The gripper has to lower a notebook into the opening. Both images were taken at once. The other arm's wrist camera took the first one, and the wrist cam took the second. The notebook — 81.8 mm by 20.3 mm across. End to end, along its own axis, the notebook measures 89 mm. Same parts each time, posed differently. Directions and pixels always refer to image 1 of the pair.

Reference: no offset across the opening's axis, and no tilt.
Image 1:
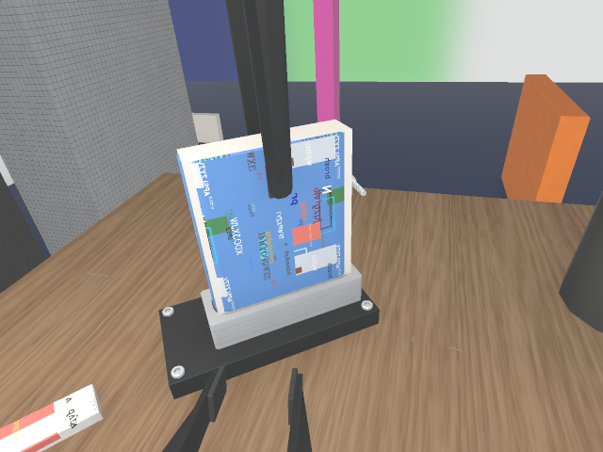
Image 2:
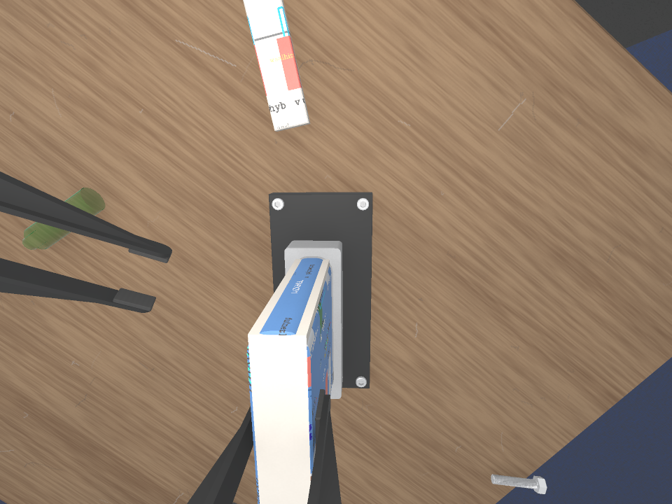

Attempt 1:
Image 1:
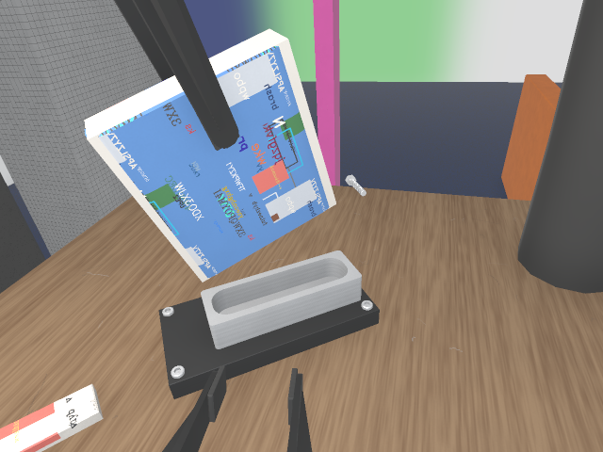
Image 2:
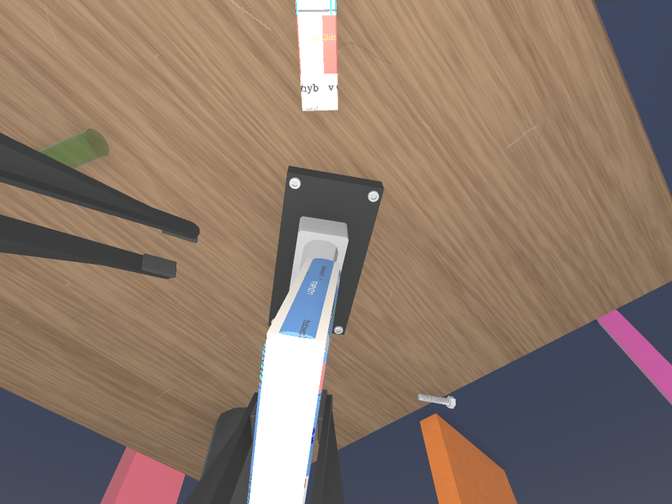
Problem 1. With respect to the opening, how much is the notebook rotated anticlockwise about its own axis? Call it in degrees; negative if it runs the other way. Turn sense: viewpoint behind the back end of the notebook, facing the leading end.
3
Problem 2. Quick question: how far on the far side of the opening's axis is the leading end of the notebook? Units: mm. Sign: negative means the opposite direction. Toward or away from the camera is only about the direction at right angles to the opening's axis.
-0.4

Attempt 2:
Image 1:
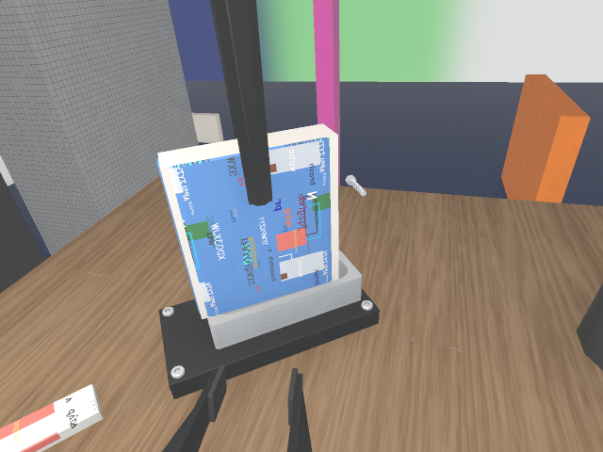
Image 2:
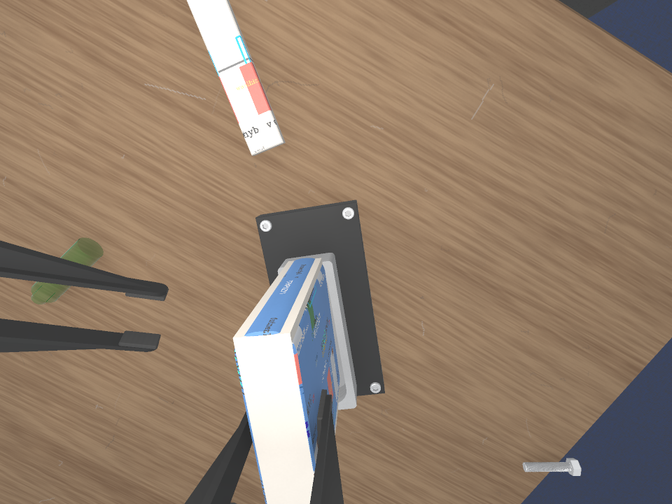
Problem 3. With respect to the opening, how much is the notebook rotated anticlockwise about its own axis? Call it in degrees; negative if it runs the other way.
-2
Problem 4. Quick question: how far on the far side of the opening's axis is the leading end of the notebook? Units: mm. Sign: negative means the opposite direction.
-2.7

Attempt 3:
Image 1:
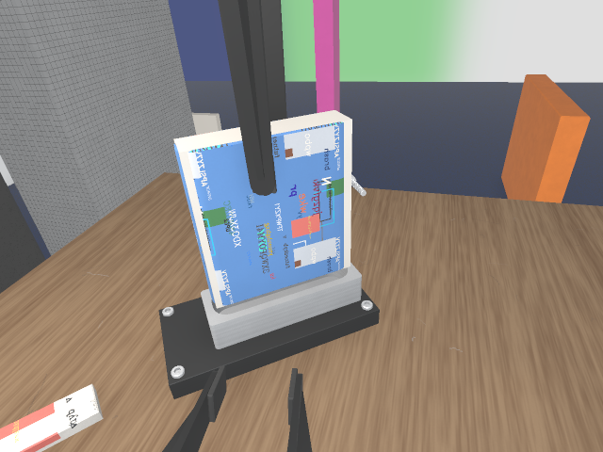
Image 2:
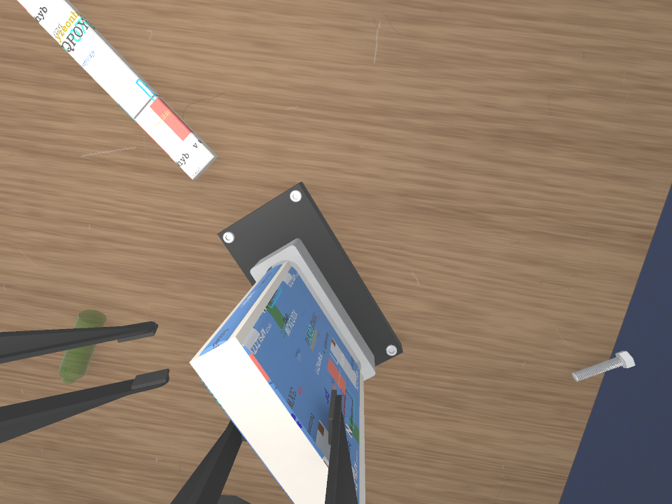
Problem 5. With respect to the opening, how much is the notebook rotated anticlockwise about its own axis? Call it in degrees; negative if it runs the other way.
0
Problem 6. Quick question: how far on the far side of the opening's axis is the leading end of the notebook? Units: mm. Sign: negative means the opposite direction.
-0.1

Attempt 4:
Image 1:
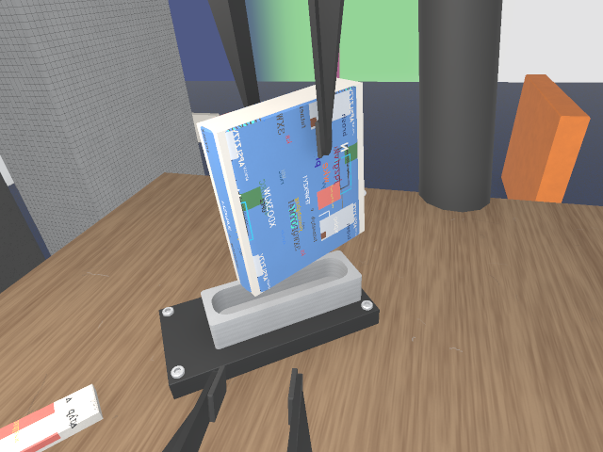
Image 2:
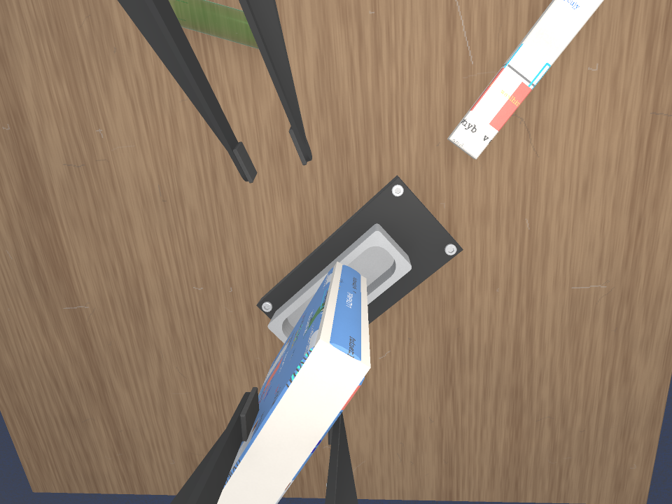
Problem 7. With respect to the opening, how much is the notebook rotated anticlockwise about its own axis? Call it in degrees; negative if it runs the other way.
16
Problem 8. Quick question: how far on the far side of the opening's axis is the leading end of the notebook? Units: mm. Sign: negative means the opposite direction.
5.5
